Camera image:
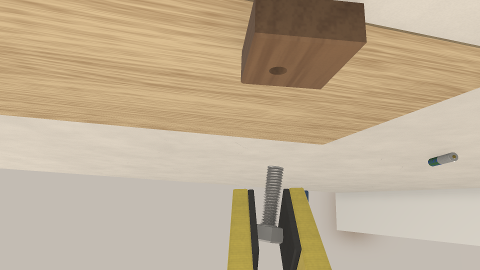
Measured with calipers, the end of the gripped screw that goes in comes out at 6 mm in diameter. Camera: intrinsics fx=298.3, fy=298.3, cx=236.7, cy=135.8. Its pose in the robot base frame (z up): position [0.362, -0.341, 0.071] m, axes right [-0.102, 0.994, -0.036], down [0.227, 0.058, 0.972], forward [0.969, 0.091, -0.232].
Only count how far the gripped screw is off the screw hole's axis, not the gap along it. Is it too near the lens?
Yes

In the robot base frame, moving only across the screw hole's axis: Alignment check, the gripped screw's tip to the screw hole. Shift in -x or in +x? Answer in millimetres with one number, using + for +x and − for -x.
6.2

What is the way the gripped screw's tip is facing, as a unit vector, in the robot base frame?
[-0.01, 0.11, -0.99]

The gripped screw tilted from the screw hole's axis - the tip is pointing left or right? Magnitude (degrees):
6 degrees right

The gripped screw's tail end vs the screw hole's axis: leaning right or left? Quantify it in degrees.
6 degrees left

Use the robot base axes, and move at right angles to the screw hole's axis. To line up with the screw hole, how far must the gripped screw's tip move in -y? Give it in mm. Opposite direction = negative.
-2.2

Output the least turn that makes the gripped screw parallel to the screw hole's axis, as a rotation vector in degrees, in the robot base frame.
[-6, 0, 0]

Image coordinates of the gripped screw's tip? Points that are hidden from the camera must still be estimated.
[275, 167]

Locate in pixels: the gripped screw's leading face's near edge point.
[275, 166]

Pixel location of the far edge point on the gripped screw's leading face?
[275, 168]

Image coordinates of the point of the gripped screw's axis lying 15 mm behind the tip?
[270, 210]

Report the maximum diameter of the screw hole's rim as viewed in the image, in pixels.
18

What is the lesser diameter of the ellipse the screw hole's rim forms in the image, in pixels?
8

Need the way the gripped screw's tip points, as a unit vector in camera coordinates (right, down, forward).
[0.15, -0.96, 0.23]

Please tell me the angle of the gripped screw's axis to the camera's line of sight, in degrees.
81

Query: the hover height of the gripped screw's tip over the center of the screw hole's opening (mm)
40.2

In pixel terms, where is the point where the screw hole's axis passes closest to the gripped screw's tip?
[277, 169]

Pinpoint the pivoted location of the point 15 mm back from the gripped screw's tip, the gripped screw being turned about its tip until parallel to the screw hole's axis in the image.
[275, 210]

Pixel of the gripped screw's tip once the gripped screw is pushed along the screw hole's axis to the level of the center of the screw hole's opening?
[276, 63]
